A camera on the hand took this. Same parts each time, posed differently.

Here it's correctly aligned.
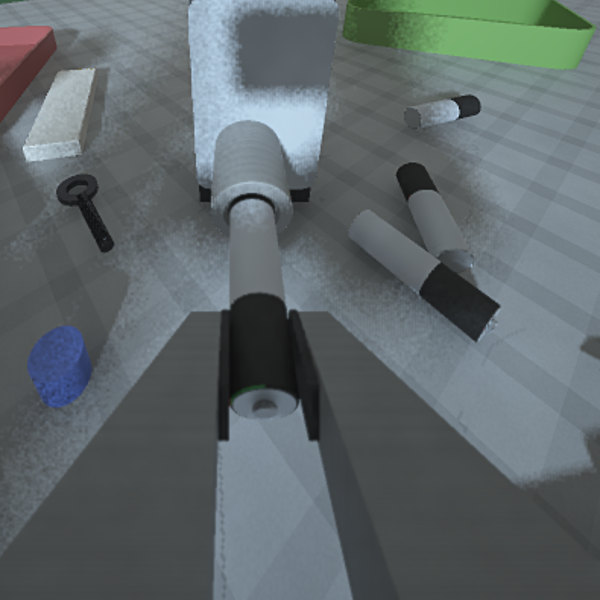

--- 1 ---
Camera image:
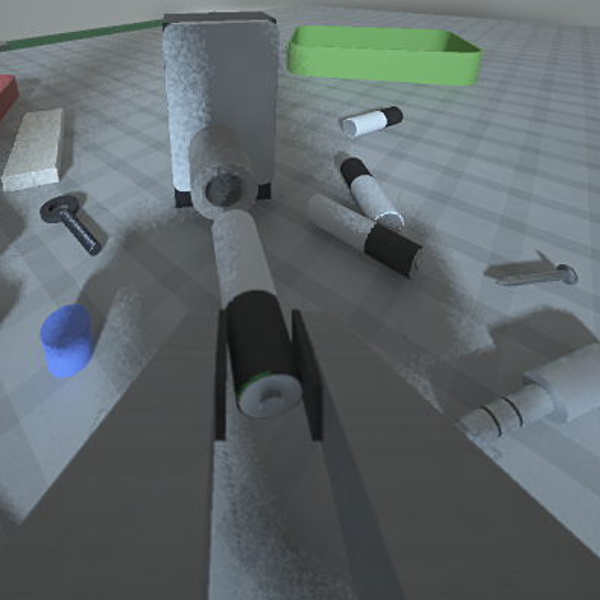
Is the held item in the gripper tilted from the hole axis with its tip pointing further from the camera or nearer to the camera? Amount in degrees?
0°

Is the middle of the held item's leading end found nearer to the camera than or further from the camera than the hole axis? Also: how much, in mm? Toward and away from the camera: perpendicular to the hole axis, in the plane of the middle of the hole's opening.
4.2 mm nearer

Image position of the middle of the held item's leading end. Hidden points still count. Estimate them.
(233,226)

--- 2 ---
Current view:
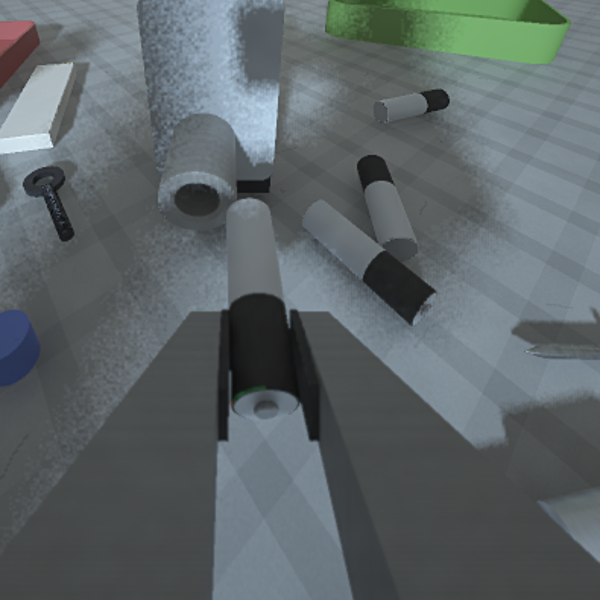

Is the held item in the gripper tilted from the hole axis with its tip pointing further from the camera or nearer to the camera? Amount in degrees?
0°

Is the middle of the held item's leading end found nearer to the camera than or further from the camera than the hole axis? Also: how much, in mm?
1.0 mm nearer

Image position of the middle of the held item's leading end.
(248,213)

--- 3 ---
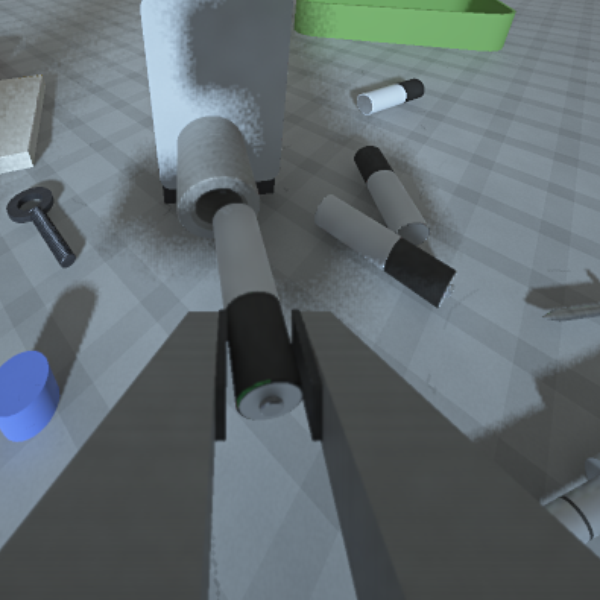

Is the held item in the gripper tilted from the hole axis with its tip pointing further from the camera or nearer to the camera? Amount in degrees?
3° further

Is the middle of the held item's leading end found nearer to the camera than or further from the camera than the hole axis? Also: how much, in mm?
4.9 mm further

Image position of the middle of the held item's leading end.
(234,219)

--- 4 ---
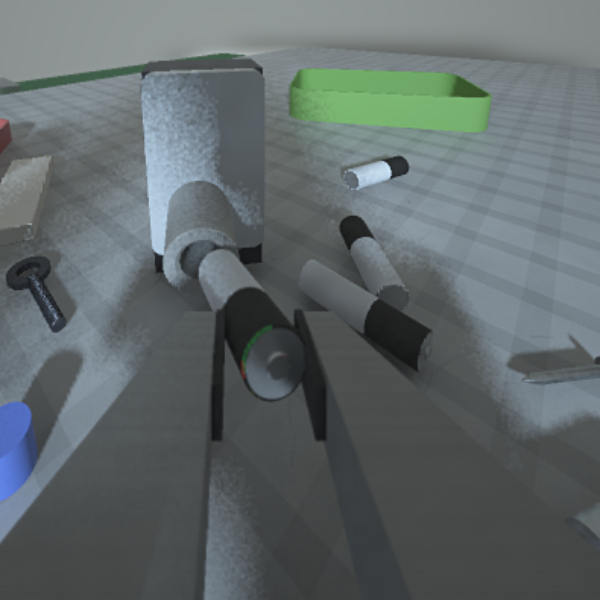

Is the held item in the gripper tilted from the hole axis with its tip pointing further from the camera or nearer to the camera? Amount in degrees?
19° further

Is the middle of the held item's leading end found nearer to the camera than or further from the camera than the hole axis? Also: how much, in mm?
1.7 mm nearer

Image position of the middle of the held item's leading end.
(219,271)
